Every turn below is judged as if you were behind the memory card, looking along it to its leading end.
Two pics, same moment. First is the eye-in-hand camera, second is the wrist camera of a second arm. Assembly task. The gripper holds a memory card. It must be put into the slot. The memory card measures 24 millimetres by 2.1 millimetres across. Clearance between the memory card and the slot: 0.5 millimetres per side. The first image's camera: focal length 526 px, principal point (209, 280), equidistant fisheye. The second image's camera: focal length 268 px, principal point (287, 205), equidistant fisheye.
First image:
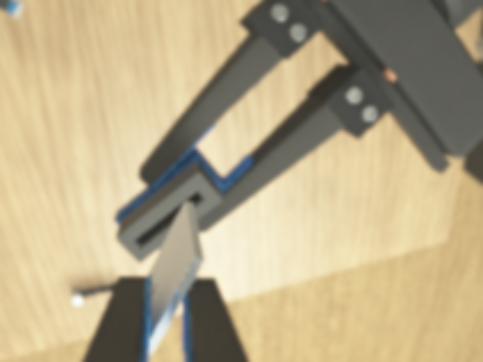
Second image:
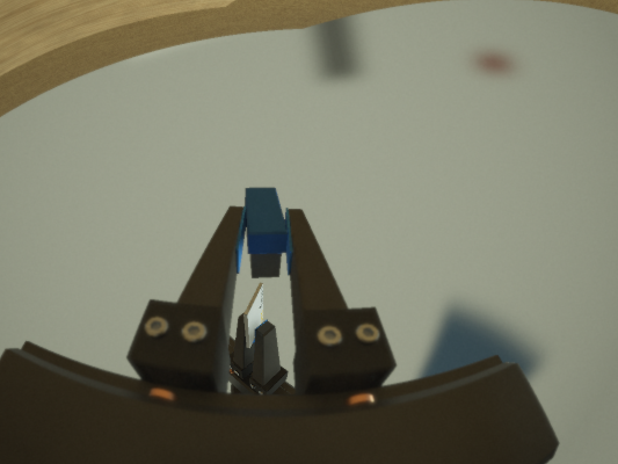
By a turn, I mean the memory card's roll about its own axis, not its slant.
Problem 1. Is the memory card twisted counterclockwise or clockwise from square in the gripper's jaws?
clockwise
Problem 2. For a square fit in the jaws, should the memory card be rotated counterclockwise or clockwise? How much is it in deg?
24° counterclockwise
